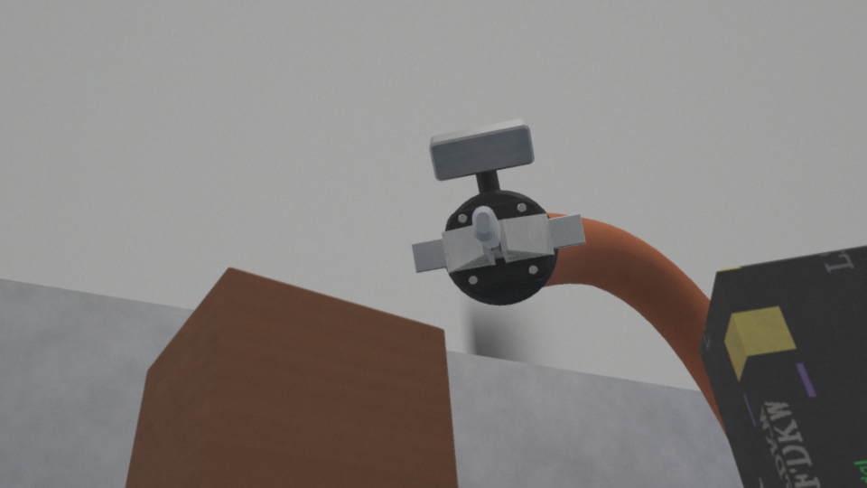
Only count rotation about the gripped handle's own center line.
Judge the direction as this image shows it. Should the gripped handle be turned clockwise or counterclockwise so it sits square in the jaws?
Counterclockwise
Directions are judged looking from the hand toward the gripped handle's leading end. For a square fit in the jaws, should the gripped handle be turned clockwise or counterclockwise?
Clockwise
